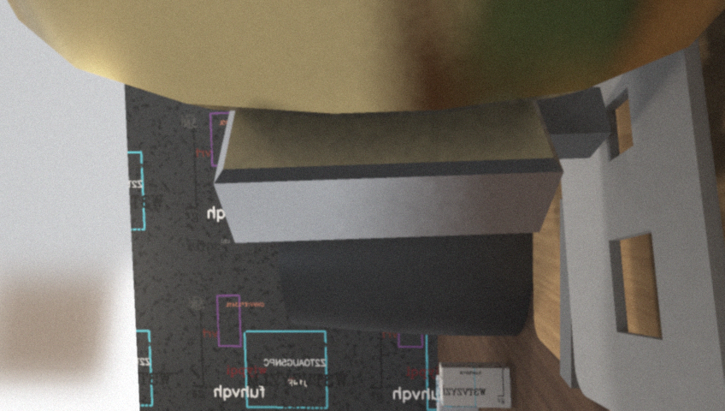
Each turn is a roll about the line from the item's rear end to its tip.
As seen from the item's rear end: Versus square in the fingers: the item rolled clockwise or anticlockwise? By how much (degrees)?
18° clockwise
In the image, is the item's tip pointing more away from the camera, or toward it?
Away
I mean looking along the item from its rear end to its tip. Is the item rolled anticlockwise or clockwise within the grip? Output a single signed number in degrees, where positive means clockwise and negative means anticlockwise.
+18
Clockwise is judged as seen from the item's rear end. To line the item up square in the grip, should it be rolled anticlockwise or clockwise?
Anticlockwise
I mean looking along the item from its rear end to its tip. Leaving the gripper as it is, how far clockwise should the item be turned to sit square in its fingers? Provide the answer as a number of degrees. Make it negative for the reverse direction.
-18
